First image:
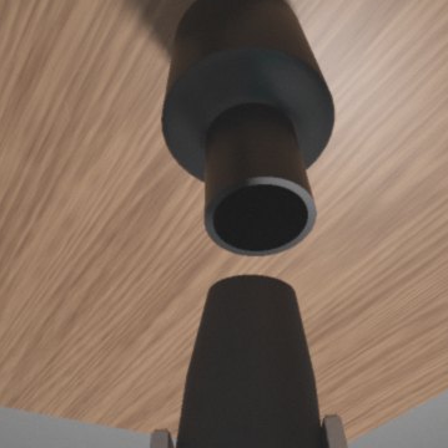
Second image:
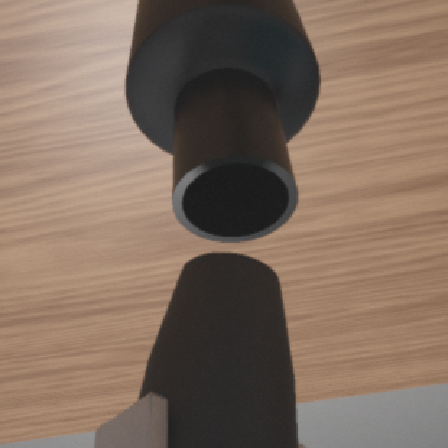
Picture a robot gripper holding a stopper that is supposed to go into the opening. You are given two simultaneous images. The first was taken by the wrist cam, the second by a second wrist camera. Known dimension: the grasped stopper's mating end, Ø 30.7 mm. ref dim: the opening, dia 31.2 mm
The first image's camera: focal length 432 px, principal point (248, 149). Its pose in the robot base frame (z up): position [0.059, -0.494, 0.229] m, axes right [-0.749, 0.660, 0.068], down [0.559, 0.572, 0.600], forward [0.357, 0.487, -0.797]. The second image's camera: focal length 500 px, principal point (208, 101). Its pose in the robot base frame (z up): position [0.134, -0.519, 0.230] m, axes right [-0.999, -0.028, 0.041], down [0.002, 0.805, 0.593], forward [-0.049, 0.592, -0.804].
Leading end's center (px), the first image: (251, 295)
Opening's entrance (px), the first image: (260, 219)
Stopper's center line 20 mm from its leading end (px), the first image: (250, 375)
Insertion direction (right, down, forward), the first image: [-0.07, -0.60, 0.80]
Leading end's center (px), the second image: (229, 281)
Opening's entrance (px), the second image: (235, 202)
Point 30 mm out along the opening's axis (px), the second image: (245, 296)
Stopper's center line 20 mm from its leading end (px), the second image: (221, 367)
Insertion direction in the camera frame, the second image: [-0.04, -0.59, 0.80]
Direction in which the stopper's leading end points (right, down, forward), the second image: [0.13, -0.63, 0.76]
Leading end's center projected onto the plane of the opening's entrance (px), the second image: (222, 195)
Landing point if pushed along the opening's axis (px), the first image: (245, 221)
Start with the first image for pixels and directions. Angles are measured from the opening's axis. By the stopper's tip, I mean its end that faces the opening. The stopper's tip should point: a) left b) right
a
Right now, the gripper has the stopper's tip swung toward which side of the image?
Right
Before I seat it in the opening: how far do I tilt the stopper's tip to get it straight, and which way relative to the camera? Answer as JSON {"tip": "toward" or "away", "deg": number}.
{"tip": "away", "deg": 8}
